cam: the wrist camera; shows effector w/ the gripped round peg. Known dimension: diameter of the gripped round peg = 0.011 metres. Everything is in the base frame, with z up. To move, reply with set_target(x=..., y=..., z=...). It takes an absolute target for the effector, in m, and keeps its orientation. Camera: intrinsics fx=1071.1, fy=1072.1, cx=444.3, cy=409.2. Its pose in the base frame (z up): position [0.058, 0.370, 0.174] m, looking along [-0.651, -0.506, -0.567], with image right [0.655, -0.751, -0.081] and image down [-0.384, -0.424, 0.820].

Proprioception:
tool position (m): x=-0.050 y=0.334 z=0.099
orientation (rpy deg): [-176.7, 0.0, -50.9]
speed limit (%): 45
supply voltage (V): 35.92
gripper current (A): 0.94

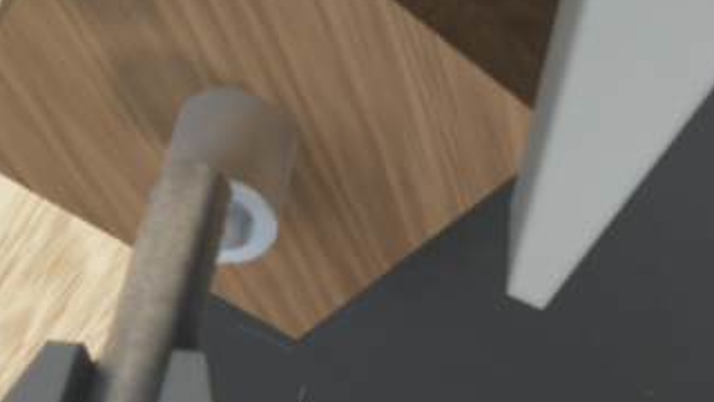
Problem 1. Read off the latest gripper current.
0.94 A
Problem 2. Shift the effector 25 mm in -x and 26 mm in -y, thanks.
set_target(x=-0.075, y=0.308, z=0.099)
